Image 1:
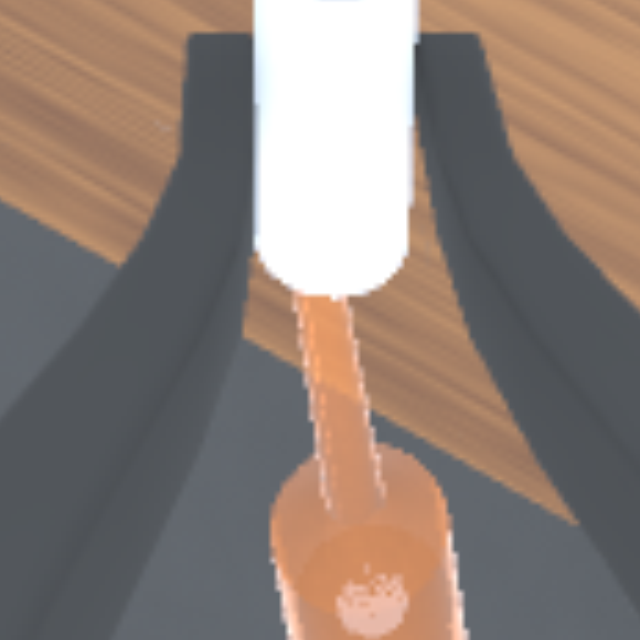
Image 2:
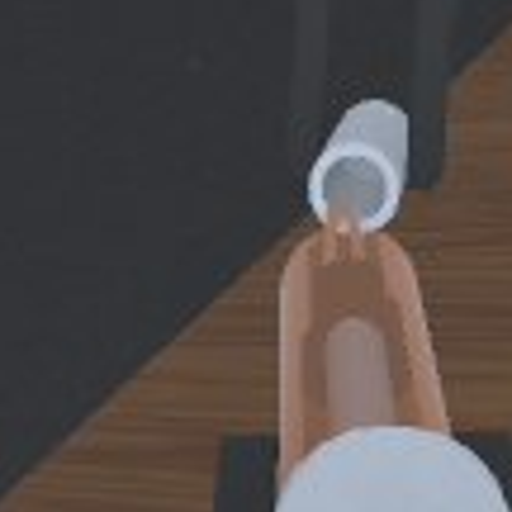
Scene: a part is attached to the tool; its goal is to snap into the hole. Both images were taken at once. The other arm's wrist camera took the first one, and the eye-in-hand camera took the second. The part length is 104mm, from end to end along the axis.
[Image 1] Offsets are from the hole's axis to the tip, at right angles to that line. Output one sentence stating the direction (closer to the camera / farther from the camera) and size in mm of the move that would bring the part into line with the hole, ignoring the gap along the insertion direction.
Move it 1.7 mm closer to the camera.
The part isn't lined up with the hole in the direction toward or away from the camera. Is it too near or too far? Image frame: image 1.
Too far
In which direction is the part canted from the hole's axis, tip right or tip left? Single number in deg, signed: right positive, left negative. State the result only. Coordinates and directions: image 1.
-8
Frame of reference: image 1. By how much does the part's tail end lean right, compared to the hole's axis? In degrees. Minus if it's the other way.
+8
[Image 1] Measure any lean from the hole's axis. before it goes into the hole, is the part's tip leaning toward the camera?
yes
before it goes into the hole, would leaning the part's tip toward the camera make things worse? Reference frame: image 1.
yes
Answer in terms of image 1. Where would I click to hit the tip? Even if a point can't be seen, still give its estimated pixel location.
[316, 275]
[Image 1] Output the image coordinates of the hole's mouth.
[331, 232]
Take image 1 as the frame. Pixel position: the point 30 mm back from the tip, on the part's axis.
[367, 572]
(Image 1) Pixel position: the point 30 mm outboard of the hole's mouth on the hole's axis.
[325, 564]
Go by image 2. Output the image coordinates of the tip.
[341, 215]
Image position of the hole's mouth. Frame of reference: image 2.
[354, 188]
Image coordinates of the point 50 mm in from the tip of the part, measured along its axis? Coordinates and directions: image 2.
[359, 397]
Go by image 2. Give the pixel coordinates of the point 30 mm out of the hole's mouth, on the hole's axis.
[323, 256]
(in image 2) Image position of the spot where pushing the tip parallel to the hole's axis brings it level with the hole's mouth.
[346, 204]
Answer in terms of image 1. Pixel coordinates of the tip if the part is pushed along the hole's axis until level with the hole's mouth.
[317, 211]
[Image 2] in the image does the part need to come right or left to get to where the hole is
right
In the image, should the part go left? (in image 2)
No
